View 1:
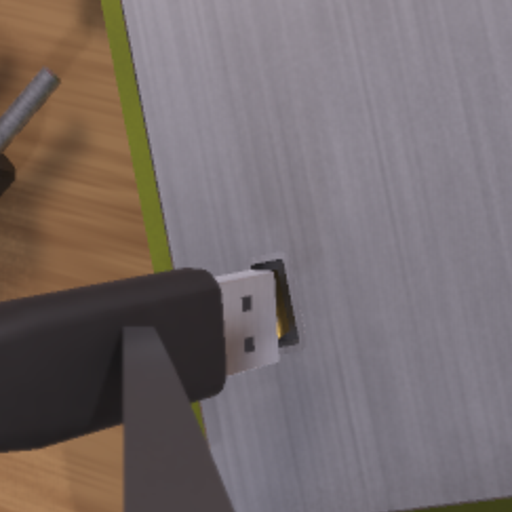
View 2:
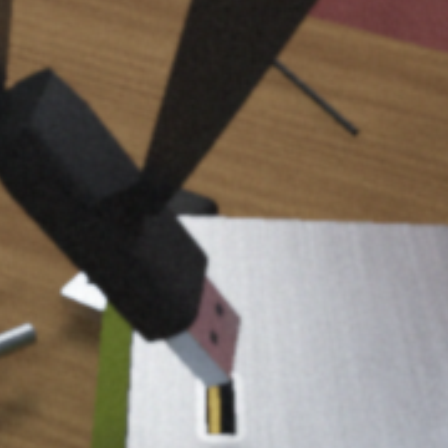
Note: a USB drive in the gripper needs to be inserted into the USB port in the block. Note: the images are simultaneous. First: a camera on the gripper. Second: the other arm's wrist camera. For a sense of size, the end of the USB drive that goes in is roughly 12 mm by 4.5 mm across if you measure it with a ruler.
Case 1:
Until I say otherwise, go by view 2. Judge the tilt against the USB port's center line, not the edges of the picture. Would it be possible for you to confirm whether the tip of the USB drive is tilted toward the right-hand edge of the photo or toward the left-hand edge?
It is tilted toward the right-hand edge.
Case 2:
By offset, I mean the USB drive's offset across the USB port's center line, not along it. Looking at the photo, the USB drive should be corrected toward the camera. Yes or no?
No
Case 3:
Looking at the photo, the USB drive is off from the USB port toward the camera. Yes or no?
Yes
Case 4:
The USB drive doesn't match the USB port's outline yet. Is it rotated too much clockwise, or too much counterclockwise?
It's rotated too much clockwise.
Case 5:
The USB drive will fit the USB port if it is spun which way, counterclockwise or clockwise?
counterclockwise
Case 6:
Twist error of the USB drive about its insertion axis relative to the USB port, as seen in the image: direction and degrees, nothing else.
clockwise 11°
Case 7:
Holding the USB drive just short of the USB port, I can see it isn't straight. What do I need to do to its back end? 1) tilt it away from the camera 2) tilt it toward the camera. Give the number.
1
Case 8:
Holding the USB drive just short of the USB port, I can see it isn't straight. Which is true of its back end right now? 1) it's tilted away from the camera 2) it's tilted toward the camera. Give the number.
2
